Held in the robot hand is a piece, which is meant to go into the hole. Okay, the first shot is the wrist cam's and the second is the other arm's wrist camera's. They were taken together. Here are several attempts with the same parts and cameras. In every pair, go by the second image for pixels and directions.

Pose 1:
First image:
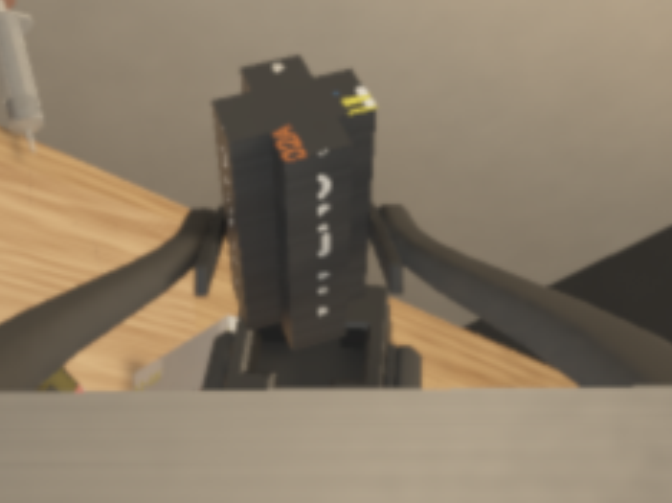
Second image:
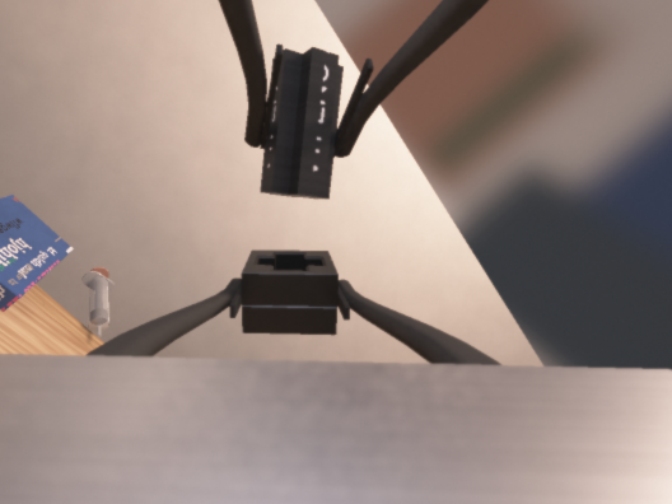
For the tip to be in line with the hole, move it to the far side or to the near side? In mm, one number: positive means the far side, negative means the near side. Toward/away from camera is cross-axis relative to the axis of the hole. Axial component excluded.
1
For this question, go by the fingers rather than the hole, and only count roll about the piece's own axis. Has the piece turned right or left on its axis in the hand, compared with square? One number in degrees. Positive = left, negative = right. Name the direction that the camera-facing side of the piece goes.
-18
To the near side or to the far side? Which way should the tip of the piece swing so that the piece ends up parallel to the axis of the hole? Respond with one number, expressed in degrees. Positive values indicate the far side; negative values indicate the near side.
7
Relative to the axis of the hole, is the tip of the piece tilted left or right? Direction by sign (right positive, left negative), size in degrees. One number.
-5
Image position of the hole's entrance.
(289, 260)
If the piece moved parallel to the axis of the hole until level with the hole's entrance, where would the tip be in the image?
(293, 261)
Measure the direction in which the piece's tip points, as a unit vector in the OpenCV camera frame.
[-0.10, 0.99, 0.08]
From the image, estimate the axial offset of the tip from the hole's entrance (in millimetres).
26 mm

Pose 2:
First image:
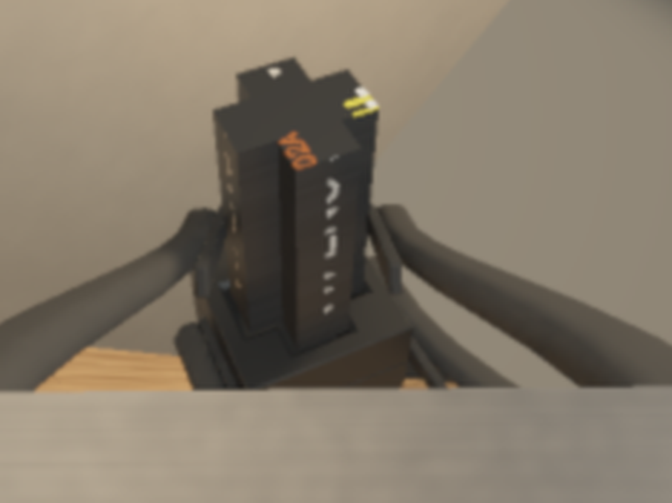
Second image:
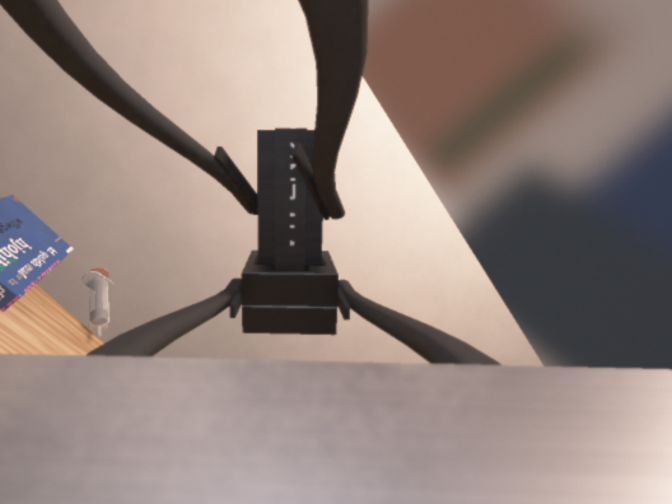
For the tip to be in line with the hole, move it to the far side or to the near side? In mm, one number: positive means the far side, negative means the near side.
1
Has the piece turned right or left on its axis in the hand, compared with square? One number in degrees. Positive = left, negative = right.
-23
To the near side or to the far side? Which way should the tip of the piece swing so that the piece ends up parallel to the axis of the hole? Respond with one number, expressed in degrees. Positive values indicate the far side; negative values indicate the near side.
0
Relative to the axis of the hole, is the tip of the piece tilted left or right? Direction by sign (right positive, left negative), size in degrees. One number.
0
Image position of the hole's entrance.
(289, 260)
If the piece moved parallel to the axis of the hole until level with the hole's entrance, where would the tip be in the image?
(289, 260)
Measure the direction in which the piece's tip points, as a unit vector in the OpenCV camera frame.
[0.00, 0.98, 0.20]
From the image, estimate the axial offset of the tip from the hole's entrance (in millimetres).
0 mm

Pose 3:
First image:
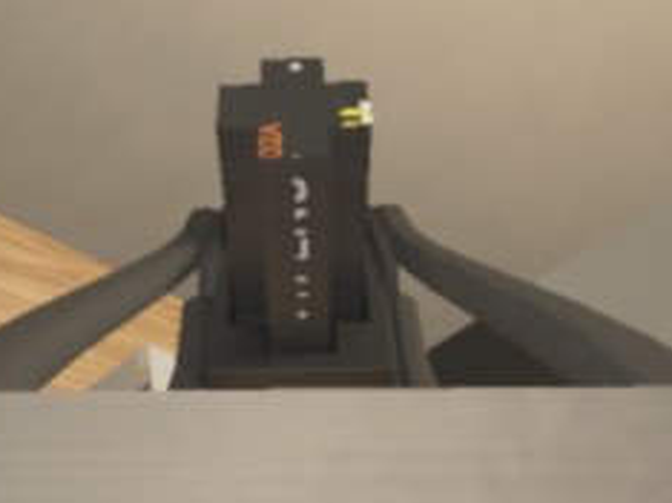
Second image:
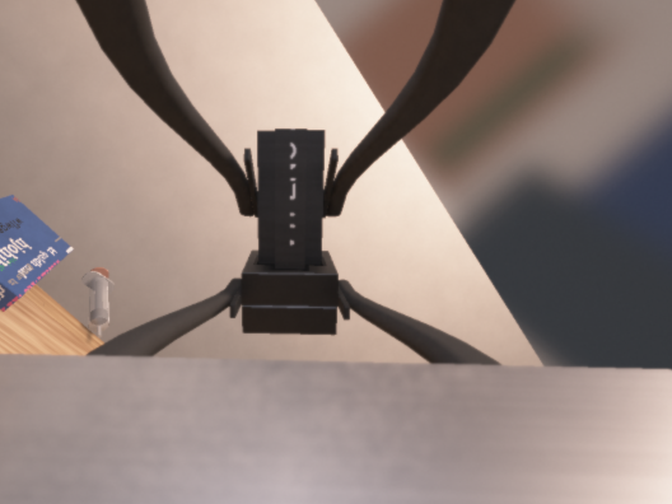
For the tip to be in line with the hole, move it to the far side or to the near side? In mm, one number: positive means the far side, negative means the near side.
0
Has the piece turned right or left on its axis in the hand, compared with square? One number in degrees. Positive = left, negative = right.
0
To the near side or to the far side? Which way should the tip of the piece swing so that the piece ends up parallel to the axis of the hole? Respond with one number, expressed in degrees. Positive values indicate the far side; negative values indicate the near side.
0
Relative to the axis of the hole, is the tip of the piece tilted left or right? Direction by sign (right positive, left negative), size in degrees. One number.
0
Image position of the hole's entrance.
(289, 260)
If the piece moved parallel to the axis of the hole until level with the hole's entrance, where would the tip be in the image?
(289, 260)
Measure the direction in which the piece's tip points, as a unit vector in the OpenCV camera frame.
[0.00, 0.98, 0.20]
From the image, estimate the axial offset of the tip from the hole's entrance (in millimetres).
0 mm

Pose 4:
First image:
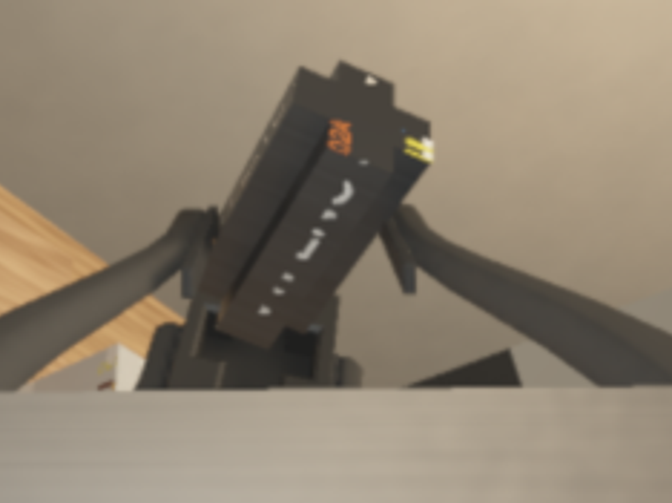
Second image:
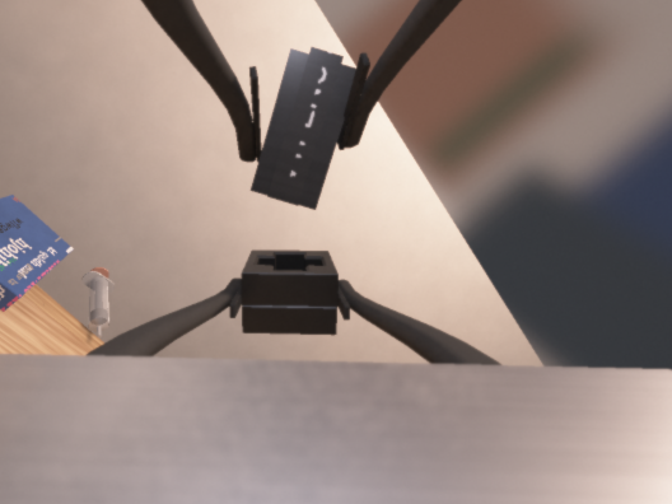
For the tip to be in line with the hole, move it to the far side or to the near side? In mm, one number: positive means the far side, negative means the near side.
5
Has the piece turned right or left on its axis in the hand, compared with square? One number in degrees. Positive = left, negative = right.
9
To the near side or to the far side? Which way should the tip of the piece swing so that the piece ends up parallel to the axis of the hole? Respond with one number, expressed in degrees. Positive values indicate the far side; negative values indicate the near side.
3
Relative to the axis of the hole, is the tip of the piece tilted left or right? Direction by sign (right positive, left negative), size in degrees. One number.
-16
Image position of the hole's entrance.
(289, 260)
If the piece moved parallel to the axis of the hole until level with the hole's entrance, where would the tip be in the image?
(282, 263)
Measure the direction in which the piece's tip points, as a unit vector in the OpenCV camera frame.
[-0.29, 0.95, 0.15]
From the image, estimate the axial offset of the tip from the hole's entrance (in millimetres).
25 mm
